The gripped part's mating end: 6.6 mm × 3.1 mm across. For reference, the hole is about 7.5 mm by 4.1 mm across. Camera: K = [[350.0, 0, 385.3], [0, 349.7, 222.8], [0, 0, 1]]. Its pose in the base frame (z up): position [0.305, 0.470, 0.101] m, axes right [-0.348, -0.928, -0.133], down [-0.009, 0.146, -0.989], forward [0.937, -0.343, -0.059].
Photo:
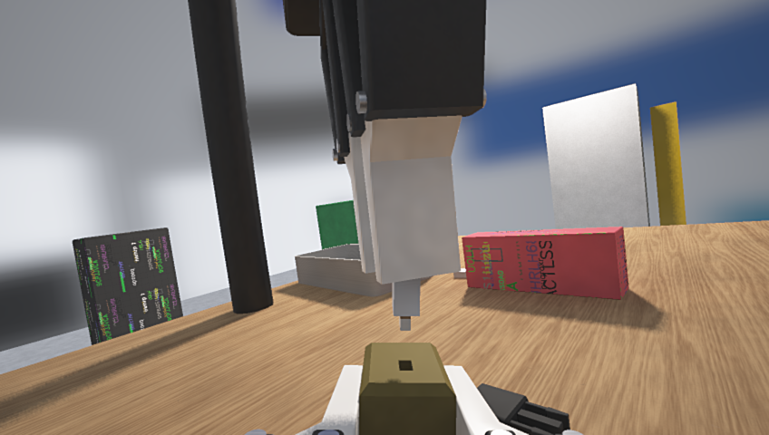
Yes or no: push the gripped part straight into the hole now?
Yes. It's lined up and straight, so guide it straight in.

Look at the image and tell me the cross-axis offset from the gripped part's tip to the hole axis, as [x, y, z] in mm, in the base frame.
[-0.3, -0.3, 0.0]

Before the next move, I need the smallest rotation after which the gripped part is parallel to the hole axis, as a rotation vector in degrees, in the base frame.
[0, 0, 0]

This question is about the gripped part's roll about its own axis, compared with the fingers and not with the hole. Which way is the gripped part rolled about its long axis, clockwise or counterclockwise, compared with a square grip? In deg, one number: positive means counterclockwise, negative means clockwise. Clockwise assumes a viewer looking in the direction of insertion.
-13

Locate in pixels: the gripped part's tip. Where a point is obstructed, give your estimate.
(404, 327)

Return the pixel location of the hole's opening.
(405, 365)

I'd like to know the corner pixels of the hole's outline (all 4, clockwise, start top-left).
(398, 360), (411, 360), (413, 370), (399, 370)

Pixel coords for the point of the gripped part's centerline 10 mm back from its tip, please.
(405, 294)

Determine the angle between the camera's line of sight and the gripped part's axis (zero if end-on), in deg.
73°

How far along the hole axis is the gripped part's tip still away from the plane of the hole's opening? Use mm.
11.6 mm

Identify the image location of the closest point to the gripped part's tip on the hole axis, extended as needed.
(405, 327)

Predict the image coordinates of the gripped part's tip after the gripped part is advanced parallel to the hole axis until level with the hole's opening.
(404, 365)
